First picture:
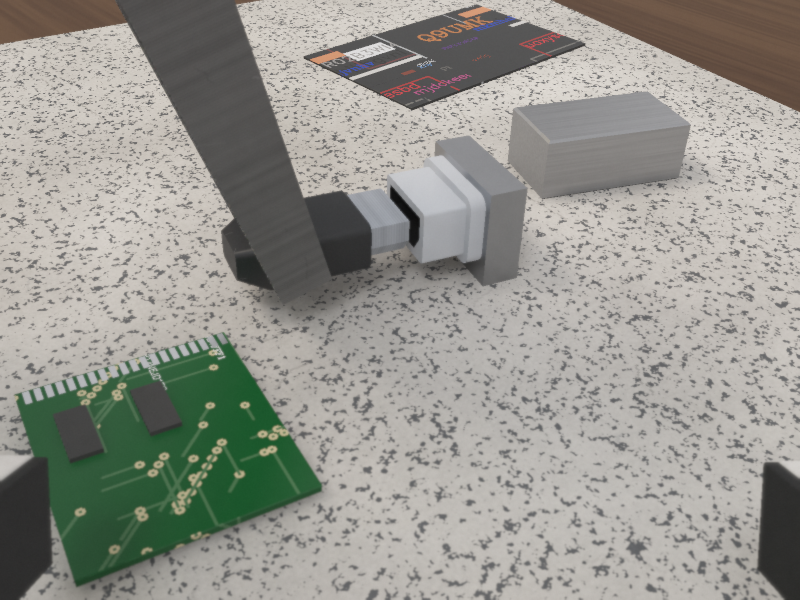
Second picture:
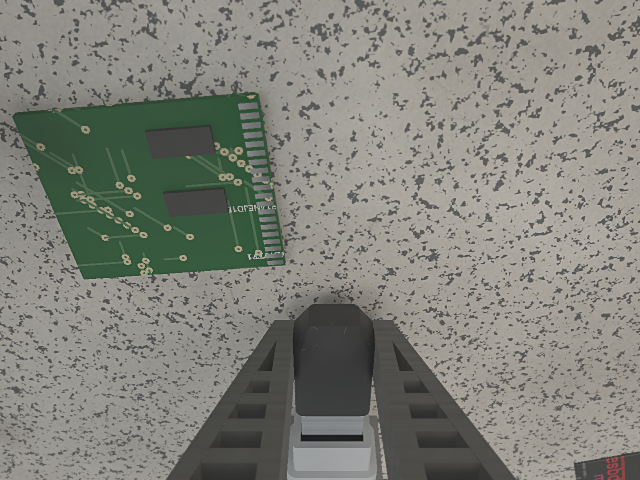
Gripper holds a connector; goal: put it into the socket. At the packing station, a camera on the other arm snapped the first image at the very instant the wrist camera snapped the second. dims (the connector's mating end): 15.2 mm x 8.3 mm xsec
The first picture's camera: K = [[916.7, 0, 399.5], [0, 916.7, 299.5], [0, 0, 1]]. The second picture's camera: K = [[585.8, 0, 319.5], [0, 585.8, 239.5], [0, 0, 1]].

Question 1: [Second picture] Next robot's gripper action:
It's lined up and straight, so guide it straight in.
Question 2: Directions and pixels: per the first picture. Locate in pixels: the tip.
[395, 220]
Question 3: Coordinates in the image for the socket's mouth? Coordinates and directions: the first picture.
[404, 218]
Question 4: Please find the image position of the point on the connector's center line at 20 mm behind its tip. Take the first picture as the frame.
[310, 238]
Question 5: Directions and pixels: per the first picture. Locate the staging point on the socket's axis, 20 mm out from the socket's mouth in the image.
[319, 236]
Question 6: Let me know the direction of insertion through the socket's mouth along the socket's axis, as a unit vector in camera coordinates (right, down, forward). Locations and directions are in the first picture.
[0.91, -0.22, 0.34]
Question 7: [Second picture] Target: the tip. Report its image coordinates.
[331, 421]
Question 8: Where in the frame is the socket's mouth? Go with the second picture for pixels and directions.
[331, 426]
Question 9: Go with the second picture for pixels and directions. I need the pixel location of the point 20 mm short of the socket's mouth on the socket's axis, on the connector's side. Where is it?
[332, 375]
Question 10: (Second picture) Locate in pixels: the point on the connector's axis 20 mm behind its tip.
[332, 369]
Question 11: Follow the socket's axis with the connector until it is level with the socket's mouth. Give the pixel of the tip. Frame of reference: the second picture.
[331, 426]
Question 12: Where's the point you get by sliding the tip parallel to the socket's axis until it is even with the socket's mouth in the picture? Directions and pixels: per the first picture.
[404, 218]
